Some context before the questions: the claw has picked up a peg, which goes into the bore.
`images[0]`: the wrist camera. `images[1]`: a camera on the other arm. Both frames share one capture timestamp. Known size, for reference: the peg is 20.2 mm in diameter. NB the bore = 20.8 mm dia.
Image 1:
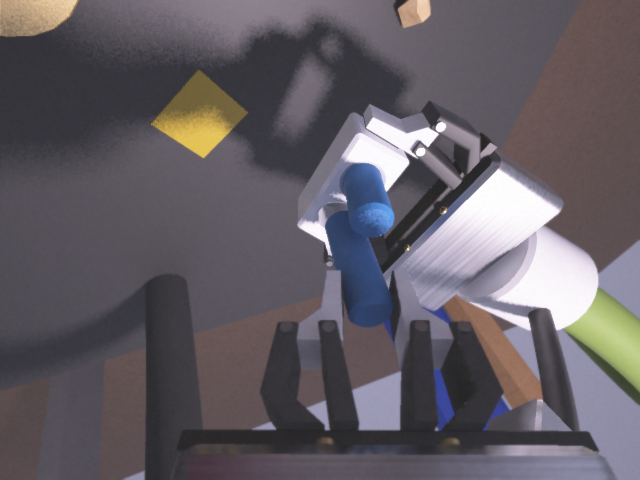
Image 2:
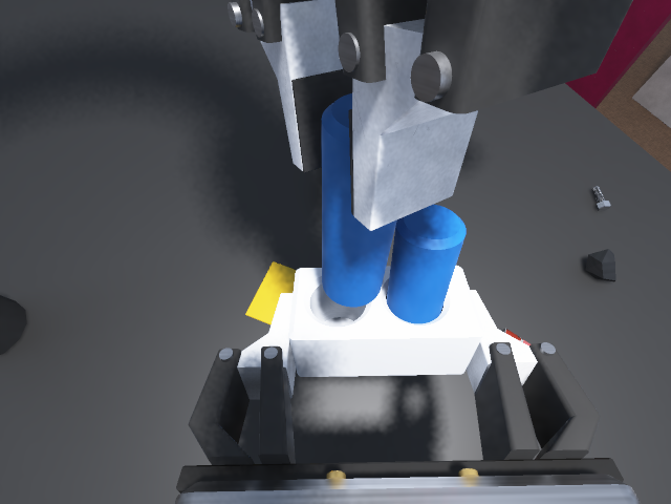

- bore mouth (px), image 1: [335, 219]
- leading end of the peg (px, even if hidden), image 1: [342, 223]
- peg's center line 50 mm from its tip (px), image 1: [365, 293]
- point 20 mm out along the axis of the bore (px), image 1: [338, 242]
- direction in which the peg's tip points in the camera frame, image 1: [-0.17, -0.66, 0.73]
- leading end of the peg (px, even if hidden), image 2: [351, 284]
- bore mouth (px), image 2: [337, 297]
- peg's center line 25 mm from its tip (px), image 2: [357, 235]
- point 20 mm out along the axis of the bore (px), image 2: [336, 259]
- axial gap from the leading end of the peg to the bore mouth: 8.4 mm
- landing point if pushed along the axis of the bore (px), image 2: [351, 299]
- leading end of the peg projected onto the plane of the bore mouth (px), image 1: [341, 213]
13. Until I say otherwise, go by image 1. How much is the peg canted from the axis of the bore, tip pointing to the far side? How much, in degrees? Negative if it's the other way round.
-1
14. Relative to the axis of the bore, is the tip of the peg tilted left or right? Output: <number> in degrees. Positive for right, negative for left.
-7
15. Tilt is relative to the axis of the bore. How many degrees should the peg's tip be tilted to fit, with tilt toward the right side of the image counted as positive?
7°
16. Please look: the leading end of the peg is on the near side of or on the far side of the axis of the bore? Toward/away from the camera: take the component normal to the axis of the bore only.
near side
